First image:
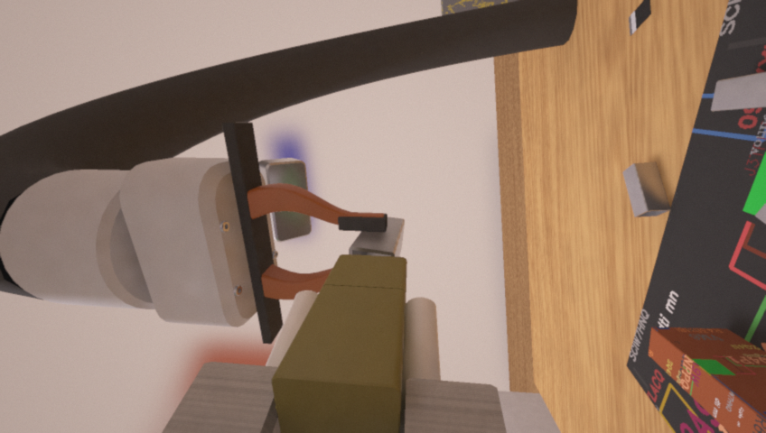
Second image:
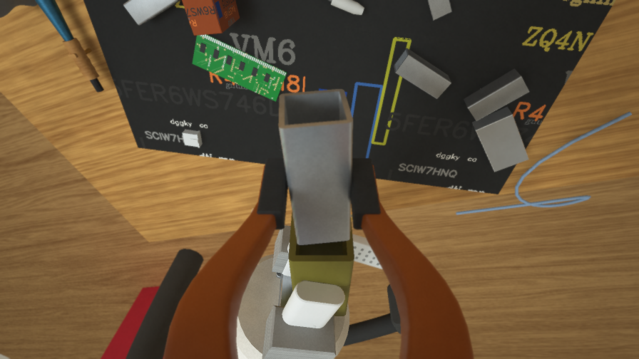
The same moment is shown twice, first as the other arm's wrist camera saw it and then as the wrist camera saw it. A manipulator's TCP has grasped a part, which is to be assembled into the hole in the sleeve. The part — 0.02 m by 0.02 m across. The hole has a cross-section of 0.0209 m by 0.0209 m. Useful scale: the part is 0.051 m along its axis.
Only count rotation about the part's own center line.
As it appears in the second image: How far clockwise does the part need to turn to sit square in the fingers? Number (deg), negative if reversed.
+5

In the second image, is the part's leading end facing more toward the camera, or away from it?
away

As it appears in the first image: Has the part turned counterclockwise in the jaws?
no
